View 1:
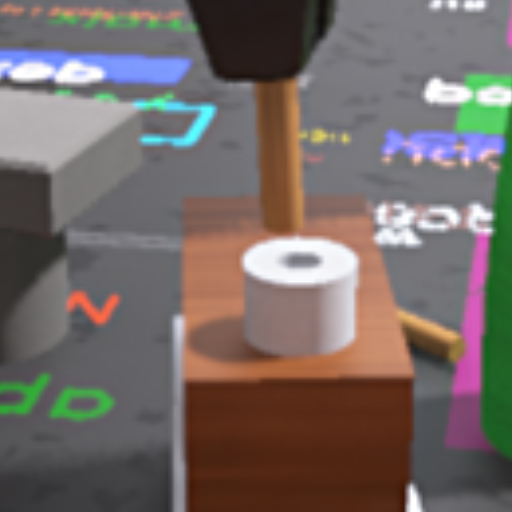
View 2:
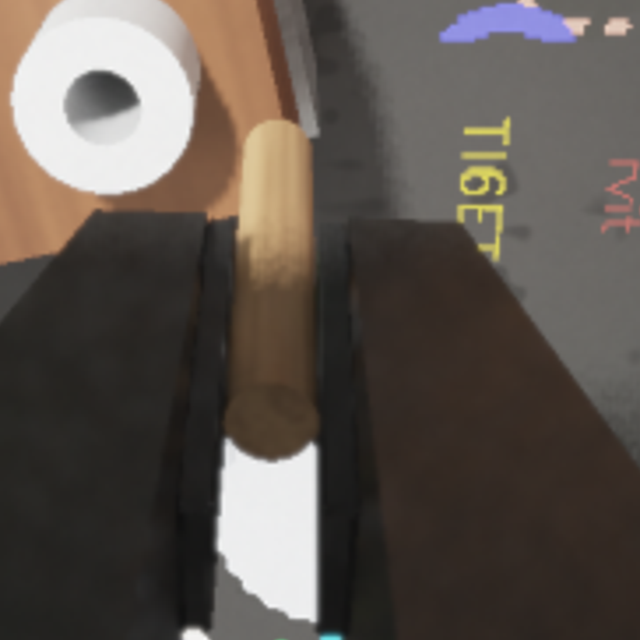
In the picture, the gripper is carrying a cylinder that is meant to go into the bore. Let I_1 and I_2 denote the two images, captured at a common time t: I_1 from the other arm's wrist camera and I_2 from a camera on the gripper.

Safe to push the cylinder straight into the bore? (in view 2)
Not yet. Swing the cylinder's back end 3° nearer to the camera, pivoting on its tip. Move the cylinder 11.8 mm to the left and 2.9 mm further from the camera. Then slide it straight in.
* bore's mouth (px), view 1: [299, 260]
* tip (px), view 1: [282, 225]
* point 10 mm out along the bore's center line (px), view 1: [300, 175]
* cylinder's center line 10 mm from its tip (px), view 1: [278, 132]
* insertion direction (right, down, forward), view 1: [-0.01, 0.94, 0.34]
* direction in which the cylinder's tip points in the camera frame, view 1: [0.04, 0.94, 0.33]
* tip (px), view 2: [277, 151]
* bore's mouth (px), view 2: [102, 108]
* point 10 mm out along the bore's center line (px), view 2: [83, 158]
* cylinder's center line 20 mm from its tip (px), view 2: [274, 304]
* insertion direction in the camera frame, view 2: [0.01, -0.50, 0.86]
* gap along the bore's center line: 9.0 mm
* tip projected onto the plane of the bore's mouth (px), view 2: [279, 106]
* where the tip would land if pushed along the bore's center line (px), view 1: [282, 306]
